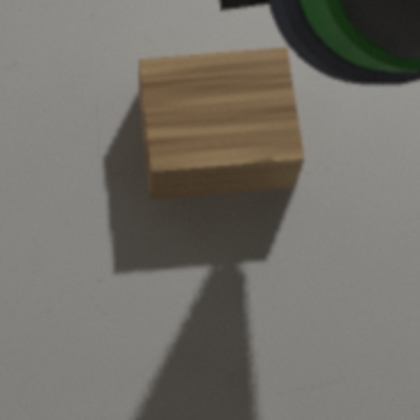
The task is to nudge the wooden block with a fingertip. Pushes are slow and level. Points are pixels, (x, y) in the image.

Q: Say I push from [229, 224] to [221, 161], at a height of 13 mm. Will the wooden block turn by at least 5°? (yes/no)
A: no
